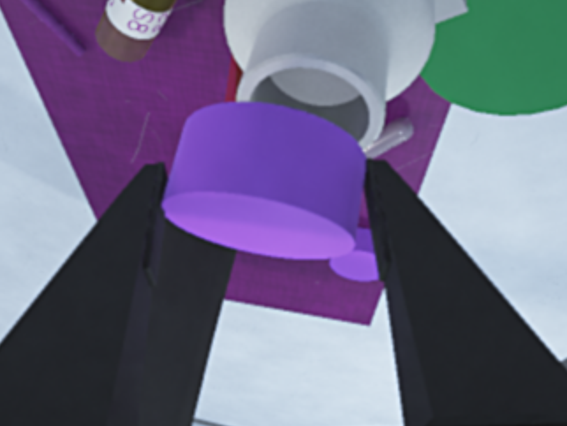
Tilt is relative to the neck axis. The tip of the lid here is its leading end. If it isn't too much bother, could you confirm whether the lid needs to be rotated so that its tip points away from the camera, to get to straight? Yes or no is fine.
Yes
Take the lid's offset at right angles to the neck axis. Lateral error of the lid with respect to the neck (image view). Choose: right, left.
Left
